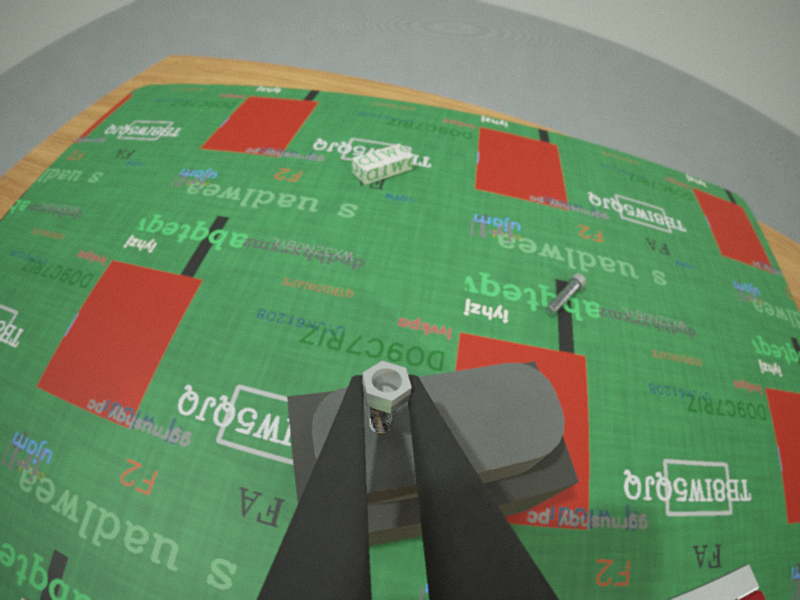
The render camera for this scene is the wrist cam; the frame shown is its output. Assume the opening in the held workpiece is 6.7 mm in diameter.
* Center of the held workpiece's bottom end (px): [385, 394]
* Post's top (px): [383, 396]
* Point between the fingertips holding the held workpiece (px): [384, 379]
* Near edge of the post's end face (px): [382, 407]
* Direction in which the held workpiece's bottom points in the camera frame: [-0.08, 0.75, 0.65]
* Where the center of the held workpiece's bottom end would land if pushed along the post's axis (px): [385, 396]
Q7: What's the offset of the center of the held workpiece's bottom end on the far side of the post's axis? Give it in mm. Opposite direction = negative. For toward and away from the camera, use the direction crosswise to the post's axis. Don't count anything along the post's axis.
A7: 0
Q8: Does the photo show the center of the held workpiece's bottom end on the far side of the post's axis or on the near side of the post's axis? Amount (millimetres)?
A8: 0 mm
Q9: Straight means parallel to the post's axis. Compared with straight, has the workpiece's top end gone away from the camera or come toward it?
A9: Away
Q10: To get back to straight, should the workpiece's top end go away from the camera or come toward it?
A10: Toward
